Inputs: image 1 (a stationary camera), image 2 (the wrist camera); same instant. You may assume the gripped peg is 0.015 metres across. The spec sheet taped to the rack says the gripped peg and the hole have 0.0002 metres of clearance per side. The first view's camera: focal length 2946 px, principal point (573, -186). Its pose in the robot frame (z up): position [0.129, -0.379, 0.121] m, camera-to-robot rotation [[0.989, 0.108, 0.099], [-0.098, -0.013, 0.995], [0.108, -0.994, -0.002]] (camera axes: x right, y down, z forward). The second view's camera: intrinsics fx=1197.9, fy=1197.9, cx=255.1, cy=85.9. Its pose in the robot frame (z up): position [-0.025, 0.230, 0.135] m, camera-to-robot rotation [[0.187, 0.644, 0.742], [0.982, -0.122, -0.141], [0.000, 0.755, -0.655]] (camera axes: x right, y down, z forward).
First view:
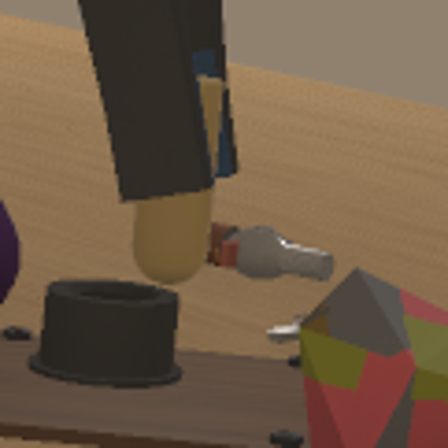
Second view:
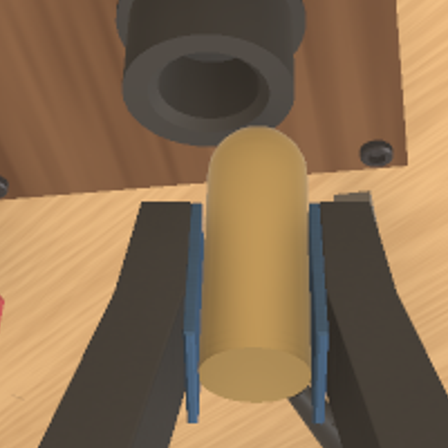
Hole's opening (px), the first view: (113, 291)
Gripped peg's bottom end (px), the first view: (167, 283)
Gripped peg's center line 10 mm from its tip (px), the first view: (171, 232)
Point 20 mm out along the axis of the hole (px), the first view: (124, 189)
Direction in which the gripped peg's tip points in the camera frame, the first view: [-0.09, 1.00, 0.01]
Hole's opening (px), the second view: (208, 93)
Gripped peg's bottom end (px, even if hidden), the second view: (258, 138)
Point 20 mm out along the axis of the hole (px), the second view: (204, 203)
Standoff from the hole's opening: 1.5 mm
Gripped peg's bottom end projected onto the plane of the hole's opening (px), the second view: (258, 130)
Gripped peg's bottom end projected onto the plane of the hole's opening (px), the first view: (166, 291)
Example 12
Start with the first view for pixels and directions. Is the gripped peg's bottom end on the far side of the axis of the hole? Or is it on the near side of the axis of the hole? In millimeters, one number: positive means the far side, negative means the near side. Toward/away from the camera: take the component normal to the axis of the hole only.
5.4
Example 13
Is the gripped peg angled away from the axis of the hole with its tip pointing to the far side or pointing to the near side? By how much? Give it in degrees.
1° to the far side
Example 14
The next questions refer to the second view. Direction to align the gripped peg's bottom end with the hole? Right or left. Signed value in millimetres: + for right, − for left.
-7.6
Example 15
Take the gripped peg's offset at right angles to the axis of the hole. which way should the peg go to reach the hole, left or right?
left
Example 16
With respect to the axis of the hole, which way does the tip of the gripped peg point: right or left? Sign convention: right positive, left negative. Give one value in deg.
1
